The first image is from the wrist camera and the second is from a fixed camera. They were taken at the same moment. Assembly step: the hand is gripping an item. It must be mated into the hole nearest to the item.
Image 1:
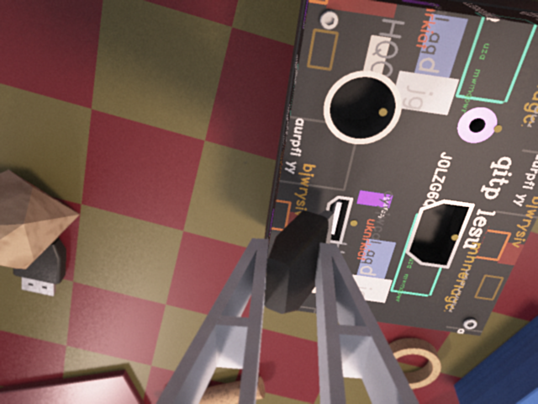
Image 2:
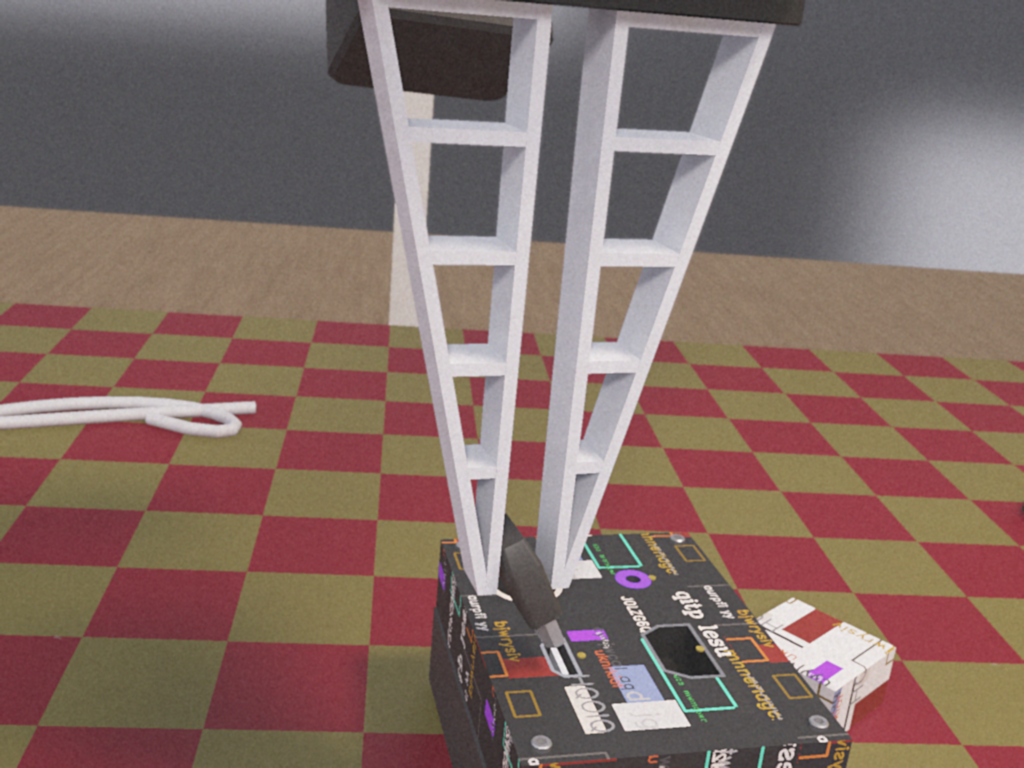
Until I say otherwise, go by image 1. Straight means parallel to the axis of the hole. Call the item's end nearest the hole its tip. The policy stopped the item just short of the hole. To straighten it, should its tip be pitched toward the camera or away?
Its tip should be pitched toward the camera.
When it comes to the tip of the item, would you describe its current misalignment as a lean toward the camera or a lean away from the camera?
Away
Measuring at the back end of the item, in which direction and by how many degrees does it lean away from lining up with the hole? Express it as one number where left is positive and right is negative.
+24.2°
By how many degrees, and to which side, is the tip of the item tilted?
24.2° to the right
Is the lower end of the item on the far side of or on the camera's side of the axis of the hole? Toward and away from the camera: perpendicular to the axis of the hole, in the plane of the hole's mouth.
Camera's side
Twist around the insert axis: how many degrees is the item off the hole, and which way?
4.6°, counterclockwise
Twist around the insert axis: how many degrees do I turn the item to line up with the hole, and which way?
4.6°, clockwise
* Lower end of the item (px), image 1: [324, 231]
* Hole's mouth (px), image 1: [335, 220]
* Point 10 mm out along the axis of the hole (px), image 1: [338, 239]
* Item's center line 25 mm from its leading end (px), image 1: [285, 276]
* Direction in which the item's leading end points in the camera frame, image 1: [0.48, -0.39, 0.79]
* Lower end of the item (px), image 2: [547, 632]
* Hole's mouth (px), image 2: [559, 657]
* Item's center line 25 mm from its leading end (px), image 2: [510, 547]
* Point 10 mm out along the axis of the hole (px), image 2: [563, 620]
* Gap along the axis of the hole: 6.9 mm
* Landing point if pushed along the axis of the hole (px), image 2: [544, 658]
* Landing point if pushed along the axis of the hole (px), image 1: [323, 218]
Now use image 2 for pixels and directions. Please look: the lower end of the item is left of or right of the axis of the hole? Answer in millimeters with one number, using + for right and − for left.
-3.5
